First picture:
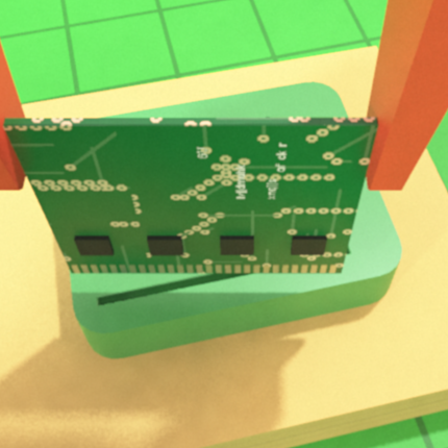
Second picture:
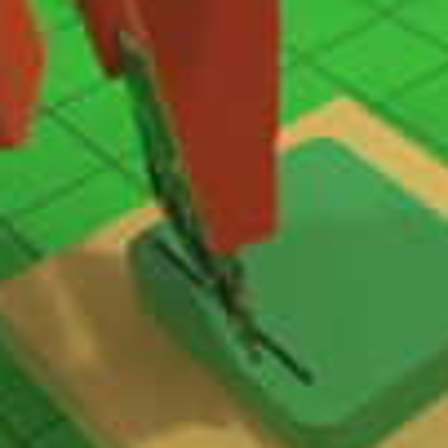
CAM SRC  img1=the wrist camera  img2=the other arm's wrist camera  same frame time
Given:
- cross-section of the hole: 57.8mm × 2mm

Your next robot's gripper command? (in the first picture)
Turn the held part 13° counterclockwise, as seen from its rear end. Move the held part 4.3 mm right and 2.5 mm to the far side. Then push it straight in.
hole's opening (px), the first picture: (226, 274)
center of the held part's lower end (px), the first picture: (206, 270)
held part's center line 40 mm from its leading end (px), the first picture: (194, 158)
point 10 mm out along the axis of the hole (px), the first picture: (225, 252)
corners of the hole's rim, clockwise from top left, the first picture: (99, 296), (345, 246), (348, 253), (100, 304)
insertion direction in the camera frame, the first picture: [0.00, 0.57, 0.82]
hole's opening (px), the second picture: (228, 308)
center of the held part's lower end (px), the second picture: (204, 277)
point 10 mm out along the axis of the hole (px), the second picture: (222, 275)
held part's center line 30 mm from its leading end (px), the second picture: (181, 172)
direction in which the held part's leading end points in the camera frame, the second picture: [0.01, 0.77, 0.64]
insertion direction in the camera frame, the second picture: [0.00, 0.77, 0.64]
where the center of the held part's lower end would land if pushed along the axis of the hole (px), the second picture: (209, 301)
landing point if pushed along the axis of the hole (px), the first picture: (208, 286)
